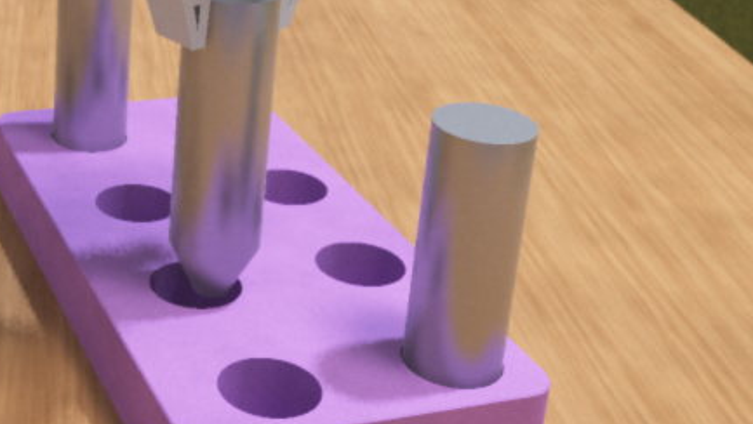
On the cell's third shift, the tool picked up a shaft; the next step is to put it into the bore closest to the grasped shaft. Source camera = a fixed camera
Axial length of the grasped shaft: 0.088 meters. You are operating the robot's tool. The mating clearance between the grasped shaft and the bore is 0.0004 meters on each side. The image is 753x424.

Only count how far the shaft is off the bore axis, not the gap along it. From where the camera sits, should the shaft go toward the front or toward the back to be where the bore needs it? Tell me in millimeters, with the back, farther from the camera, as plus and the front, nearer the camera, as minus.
+2 mm
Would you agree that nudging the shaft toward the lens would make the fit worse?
Yes
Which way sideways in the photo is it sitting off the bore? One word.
right
